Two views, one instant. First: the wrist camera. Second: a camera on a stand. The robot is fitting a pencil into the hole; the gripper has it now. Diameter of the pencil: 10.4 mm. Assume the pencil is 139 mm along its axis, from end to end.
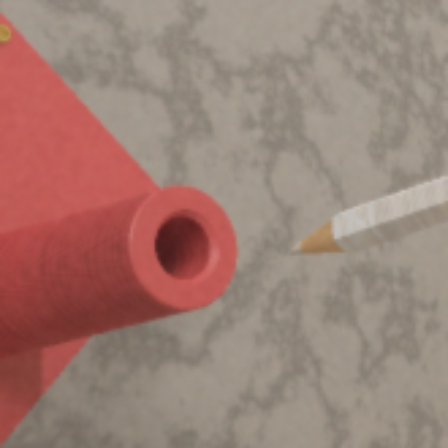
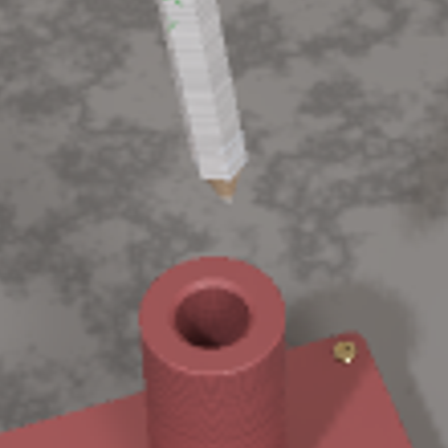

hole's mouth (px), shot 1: [188, 246]
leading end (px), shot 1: [291, 251]
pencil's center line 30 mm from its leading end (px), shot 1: [415, 209]
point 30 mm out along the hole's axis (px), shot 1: [302, 216]
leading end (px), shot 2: [228, 201]
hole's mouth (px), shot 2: [212, 314]
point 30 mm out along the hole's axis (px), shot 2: [208, 218]
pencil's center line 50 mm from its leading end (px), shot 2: [193, 34]
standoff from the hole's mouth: 26.9 mm
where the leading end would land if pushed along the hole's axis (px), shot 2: [230, 287]
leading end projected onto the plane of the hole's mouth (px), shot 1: [188, 278]

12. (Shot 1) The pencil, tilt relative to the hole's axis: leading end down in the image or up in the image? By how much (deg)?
down, 4°

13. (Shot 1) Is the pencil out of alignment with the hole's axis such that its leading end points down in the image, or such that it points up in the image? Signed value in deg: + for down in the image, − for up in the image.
4

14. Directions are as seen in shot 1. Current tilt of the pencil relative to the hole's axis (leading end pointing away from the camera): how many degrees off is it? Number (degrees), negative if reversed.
-5

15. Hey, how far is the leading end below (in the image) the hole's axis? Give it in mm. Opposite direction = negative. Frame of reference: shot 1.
7.0

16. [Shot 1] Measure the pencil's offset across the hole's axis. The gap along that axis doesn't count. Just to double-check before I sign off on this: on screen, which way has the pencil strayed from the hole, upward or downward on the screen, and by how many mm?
Downward, 7.0 mm

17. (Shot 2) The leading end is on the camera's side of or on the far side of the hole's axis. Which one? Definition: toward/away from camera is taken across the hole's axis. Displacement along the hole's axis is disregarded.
far side
